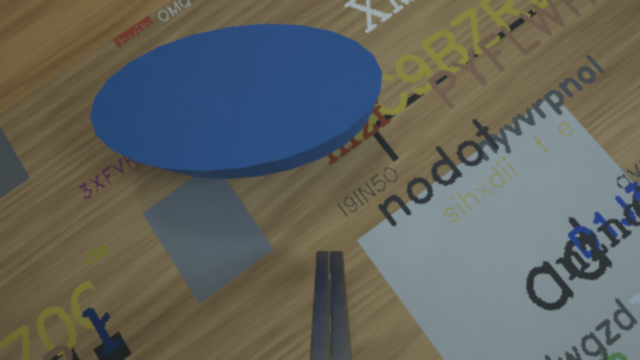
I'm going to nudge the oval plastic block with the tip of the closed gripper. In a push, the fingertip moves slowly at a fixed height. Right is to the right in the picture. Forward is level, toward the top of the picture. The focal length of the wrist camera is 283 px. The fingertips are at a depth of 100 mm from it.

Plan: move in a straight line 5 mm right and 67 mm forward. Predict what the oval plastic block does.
It slides, and turns counterclockwise by about 25° (seen from above).
